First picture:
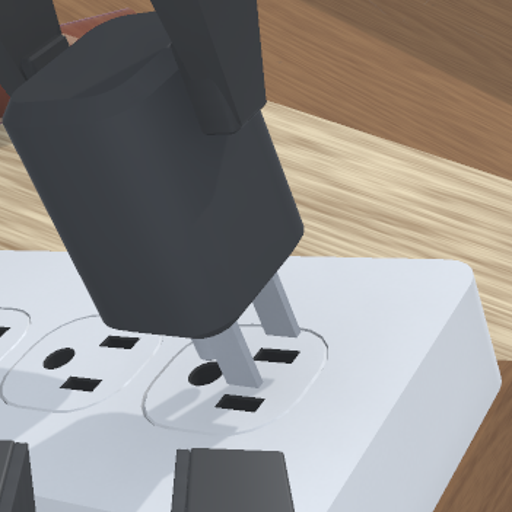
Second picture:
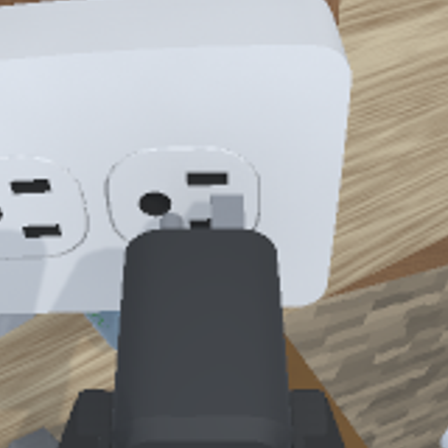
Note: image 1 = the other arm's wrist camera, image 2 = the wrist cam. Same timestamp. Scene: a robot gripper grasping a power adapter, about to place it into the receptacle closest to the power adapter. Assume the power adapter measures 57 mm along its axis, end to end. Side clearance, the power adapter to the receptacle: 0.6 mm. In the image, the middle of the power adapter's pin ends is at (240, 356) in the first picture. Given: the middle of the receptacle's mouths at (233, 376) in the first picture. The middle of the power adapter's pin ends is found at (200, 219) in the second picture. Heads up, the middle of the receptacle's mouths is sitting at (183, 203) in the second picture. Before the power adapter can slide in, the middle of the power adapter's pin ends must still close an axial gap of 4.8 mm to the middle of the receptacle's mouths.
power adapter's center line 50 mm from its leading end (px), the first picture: (125, 95)
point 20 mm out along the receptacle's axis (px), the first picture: (194, 281)
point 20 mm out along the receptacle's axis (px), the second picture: (182, 274)
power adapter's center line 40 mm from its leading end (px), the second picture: (201, 389)
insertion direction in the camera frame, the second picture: [0.03, -0.78, 0.62]
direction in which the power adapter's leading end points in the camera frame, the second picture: [0.02, -0.81, 0.59]
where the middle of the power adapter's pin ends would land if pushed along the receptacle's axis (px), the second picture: (200, 203)
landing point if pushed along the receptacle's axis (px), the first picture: (249, 378)
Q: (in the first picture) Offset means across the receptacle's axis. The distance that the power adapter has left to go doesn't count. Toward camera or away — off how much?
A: 2.6 mm toward the camera.
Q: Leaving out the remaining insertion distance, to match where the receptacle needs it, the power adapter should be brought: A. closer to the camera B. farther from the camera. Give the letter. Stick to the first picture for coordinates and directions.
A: B
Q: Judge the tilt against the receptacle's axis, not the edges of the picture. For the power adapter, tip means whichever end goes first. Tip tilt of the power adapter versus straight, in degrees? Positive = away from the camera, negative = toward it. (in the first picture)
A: +2°
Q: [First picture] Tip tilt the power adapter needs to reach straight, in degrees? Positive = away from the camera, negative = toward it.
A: -2°
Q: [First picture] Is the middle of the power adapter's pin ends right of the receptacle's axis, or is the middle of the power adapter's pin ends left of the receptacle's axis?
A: right
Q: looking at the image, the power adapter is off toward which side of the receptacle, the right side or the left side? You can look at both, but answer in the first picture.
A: the right side
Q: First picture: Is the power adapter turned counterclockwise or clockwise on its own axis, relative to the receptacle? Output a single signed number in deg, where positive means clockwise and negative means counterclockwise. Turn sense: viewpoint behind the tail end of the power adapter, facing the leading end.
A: 2
